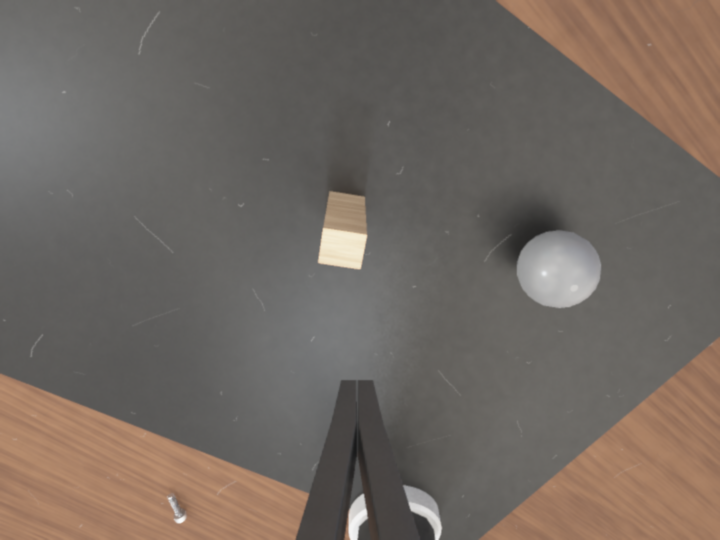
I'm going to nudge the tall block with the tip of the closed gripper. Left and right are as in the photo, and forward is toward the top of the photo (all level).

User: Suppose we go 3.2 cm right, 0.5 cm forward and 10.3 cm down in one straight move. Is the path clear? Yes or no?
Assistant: Yes
